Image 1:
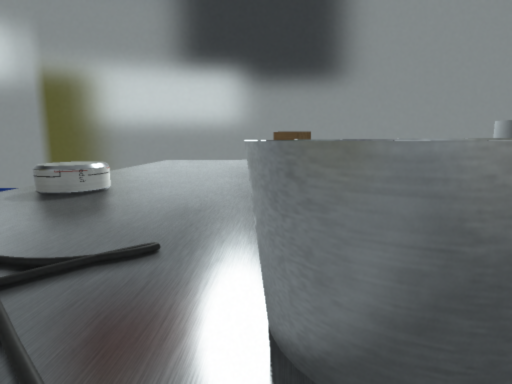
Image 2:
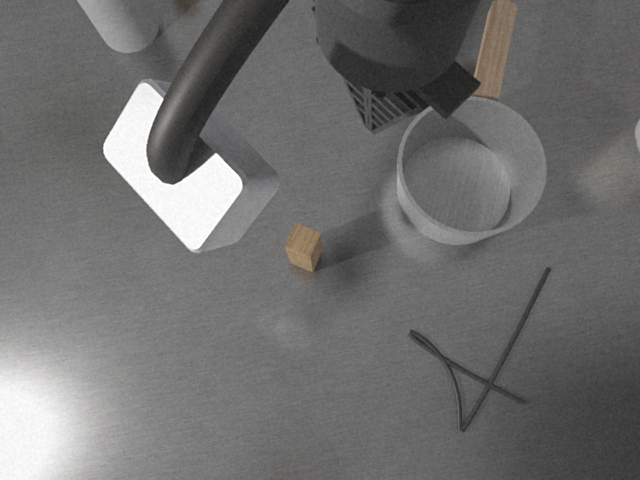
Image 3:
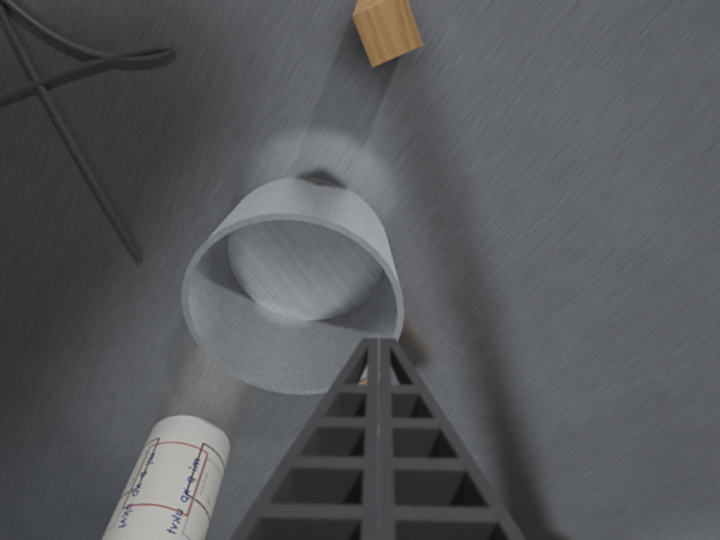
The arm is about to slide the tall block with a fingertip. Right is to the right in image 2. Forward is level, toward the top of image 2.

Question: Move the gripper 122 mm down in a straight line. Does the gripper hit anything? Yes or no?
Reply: No
